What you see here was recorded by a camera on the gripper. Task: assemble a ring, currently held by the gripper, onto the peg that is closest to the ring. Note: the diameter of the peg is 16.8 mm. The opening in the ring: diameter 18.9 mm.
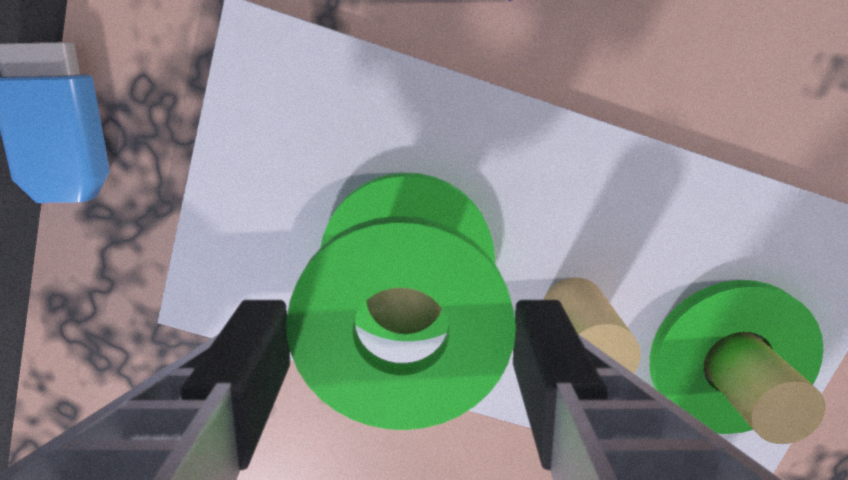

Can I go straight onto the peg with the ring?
Yes. It's lined up and straight, so push it straight on.
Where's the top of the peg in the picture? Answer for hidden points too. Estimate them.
(404, 299)
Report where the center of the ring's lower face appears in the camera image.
(401, 321)
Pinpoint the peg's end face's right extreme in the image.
(443, 301)
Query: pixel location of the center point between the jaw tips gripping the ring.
(401, 333)
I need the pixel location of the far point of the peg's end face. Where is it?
(402, 334)
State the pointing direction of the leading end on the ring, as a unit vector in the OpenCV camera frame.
[0.00, -0.31, 0.95]
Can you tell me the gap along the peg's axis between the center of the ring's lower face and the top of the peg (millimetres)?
9.5 mm
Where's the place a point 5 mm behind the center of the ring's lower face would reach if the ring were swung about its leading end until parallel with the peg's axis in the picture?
(401, 332)
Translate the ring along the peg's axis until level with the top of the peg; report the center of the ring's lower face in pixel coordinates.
(403, 302)
